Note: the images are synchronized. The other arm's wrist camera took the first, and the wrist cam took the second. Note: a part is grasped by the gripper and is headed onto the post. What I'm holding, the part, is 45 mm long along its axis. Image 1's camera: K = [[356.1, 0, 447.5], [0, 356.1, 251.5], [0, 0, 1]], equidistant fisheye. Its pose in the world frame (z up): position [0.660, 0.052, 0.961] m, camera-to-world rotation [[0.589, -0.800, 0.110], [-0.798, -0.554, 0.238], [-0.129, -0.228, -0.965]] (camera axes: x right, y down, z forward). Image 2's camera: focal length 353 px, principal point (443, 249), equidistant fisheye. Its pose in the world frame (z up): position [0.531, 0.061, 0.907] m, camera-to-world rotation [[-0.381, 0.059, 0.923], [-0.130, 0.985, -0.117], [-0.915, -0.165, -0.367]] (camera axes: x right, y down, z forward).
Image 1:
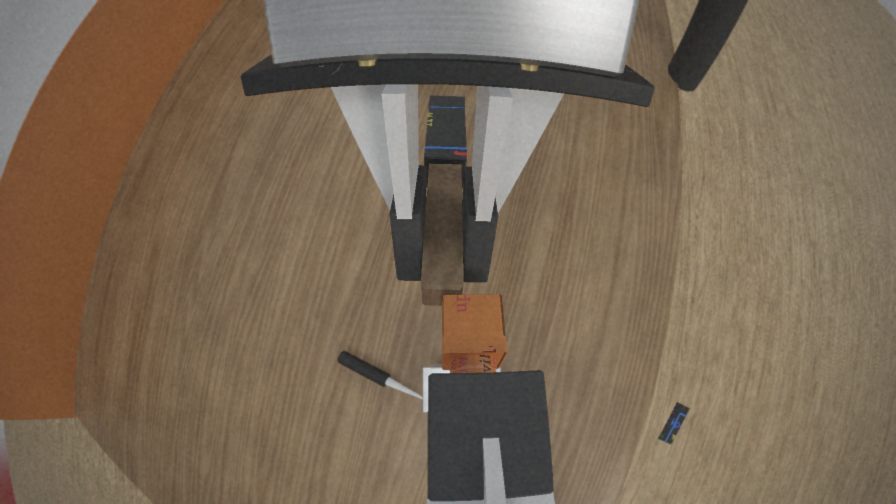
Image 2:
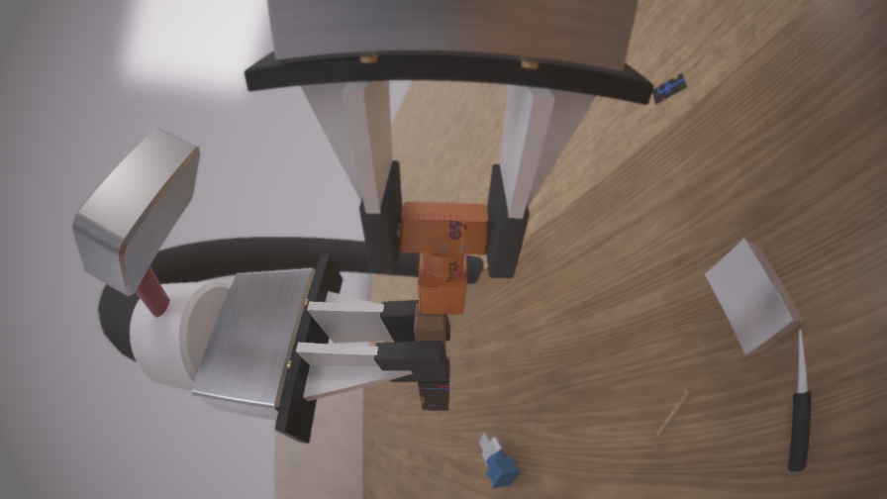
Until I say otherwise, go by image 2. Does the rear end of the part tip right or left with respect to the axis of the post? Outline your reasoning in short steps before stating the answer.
Leading end at (441, 296)
30 mm back along its center line: (443, 244)
If it were straight, that would be at (441, 245)
The difference has a component of 2.7 px right
At about 2.95 px/mm, that's 2.7 / 2.95 = 0.9 mm
Its rear end leans asin(0.9 / 30) = 2° that way, so its leading end points left
=> right
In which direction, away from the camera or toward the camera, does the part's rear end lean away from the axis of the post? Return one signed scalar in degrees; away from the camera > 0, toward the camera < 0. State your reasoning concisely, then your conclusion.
Leading end at (441, 296)
30 mm back along its center line: (443, 244)
If it were straight, that would be at (441, 245)
The difference has a component of 1.5 px away from the camera
At about 2.15 px/mm, that's 1.5 / 2.15 = 0.7 mm
Its rear end leans asin(0.7 / 30) = 1° that way, so its leading end points toward the camera
=> 1
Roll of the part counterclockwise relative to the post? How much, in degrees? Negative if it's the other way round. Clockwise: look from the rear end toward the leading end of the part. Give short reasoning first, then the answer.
Across its leading end, its midline runs from (420, 295) to (463, 297)
Matched to the post, that would run from (420, 295) to (463, 297)
So it's rolled about 0°
=> 0
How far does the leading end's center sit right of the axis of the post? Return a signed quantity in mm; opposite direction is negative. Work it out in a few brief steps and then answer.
Leading end at (441, 296), post at (430, 315)
Gap along the axis ≈ 0.6 mm
Pushed straight on, it lands at (441, 297)
Its miss has a component of 12.5 px right
Scale that way ≈ 2.52 px/mm
Offset = 12.5 / 2.52 = 5.0 mm
=> 5.0
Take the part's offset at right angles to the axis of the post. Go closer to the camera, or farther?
Closer.
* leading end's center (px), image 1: (470, 307)
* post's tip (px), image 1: (441, 298)
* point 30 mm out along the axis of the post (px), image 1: (439, 397)
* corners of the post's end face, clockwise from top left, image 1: (424, 289), (459, 289), (458, 306), (425, 305)
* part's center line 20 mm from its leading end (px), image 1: (473, 369)
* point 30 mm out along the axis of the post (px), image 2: (426, 266)
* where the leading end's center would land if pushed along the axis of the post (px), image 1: (470, 305)
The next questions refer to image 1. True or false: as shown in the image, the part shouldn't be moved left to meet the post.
False
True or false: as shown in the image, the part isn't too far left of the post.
True
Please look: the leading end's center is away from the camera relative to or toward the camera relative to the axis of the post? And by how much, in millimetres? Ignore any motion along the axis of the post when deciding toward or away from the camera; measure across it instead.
away, 4.8 mm
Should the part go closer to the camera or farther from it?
Closer
